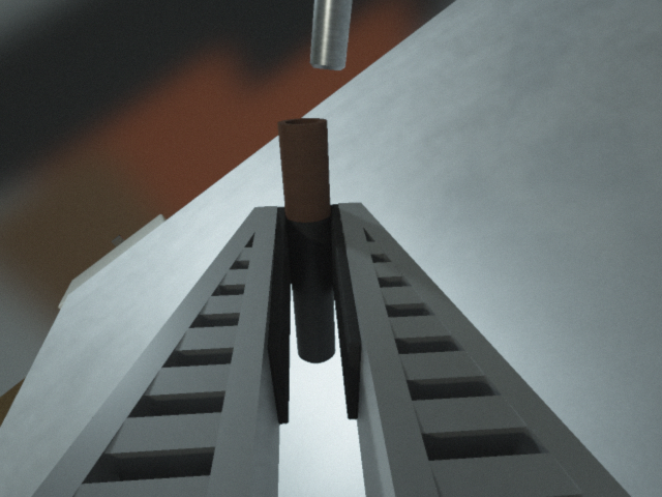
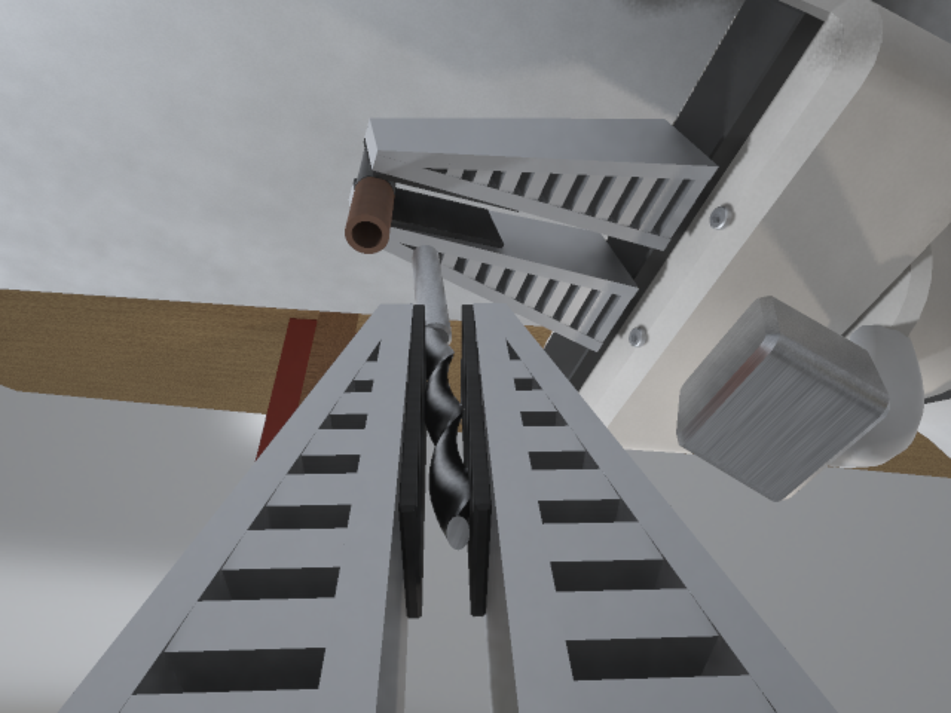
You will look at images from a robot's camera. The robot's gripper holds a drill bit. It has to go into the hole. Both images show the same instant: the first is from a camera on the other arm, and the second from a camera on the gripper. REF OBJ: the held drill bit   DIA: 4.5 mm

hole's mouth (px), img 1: [302, 121]
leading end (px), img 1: [327, 68]
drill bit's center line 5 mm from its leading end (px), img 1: [331, 23]
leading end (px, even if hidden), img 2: [425, 256]
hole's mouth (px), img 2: [367, 234]
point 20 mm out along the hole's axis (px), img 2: [354, 301]
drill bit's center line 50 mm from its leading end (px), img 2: [451, 475]
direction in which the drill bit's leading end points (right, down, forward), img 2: [-0.11, -0.56, 0.82]
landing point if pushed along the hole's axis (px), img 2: [426, 233]
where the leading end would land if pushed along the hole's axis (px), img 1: [329, 130]
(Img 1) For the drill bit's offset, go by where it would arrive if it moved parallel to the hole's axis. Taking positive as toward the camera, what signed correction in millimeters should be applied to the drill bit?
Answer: -9.6 mm
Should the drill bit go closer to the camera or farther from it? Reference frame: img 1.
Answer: Farther
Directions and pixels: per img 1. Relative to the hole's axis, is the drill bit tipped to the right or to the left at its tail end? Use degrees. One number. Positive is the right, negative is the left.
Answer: 8
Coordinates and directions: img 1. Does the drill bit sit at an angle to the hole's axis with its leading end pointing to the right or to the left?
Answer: left
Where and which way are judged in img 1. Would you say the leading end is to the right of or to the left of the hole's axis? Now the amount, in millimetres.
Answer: right, 3.8 mm
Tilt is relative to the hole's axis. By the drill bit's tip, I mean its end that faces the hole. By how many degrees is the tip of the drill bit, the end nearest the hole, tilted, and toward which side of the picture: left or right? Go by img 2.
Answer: 3° to the left
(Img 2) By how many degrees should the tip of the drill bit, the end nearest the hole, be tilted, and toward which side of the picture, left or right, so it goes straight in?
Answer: 3° to the right
